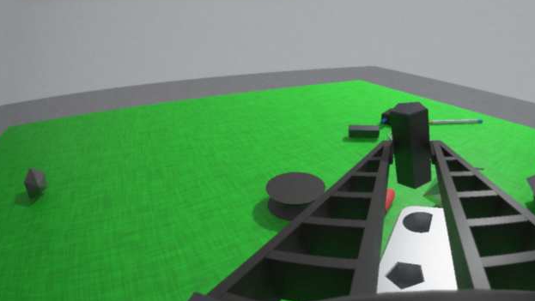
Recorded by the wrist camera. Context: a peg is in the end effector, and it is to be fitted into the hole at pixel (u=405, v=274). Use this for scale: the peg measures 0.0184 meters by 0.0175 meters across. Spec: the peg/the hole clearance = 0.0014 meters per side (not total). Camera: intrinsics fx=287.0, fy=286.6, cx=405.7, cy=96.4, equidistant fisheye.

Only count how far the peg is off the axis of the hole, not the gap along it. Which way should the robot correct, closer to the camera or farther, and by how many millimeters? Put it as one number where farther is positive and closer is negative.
-20 mm
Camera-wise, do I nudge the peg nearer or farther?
nearer
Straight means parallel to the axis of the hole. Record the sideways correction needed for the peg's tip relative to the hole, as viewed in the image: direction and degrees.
Left, 4°
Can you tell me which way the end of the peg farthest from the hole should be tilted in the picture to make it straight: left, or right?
Right
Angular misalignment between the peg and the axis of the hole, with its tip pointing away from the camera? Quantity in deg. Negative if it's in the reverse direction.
7
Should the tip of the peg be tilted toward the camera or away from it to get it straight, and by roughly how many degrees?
Toward the camera, 7°
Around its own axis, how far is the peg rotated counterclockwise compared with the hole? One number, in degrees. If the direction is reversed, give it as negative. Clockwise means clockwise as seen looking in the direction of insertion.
12
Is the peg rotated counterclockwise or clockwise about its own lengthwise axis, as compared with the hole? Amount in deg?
counterclockwise, 12°
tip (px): (414, 179)
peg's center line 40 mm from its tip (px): (408, 111)
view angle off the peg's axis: 55°
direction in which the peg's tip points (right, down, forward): [0.08, 0.95, 0.32]
